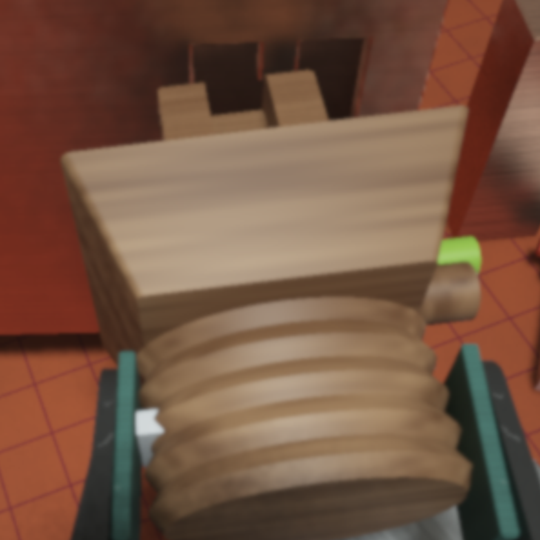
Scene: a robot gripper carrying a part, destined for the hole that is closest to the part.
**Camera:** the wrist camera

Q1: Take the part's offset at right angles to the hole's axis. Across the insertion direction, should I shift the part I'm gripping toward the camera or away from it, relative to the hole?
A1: I should shift it away from the camera.
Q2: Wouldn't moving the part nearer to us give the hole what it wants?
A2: No
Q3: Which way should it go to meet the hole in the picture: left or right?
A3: Right
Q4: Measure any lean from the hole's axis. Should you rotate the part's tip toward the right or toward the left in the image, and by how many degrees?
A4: Toward the right, 7°
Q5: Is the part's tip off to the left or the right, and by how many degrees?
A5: The left, 7°
